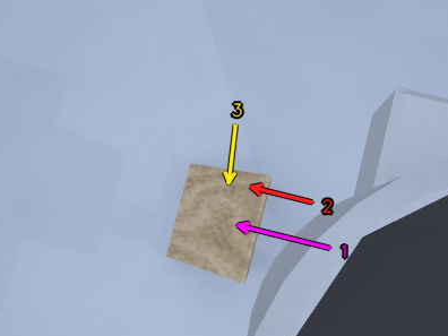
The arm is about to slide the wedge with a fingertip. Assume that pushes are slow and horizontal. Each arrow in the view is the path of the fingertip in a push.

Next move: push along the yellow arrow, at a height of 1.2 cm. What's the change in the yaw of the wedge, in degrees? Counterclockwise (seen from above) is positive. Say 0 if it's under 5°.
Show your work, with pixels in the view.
The push goes from (235, 125) to (228, 182).
In the view, it goes mostly down.
The center of mass is at (228, 222).
The push's line passes through the center of mass.
Pushing down, through the center of mass, slides it with almost no turn.
Answer: 0
